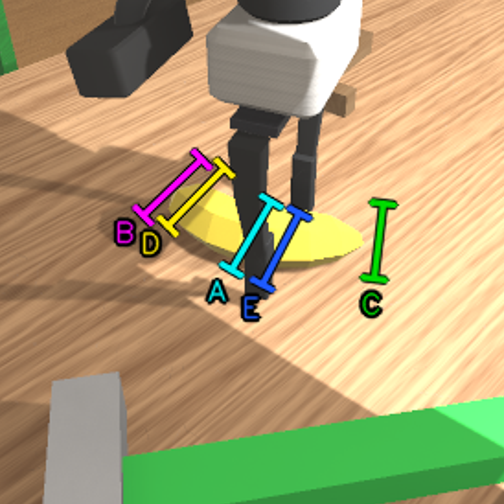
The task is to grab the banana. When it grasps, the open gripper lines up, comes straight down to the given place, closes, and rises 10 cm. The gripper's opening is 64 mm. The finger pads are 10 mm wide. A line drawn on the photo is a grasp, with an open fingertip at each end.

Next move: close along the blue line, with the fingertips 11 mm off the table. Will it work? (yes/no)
yes
